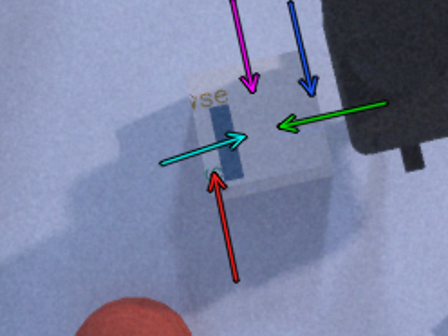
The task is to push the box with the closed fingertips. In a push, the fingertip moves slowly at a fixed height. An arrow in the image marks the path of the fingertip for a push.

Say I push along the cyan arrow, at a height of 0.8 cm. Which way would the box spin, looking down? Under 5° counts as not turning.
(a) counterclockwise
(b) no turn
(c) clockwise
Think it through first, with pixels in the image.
The push goes from [161, 163] to [243, 136].
In the image, it goes mostly right.
The center of mass is at [260, 126]. Projected to the push's height, it's at [262, 130].
The push's line passes through the center of mass.
Pushing right, through the center of mass, slides it with almost no turn.
Answer: b
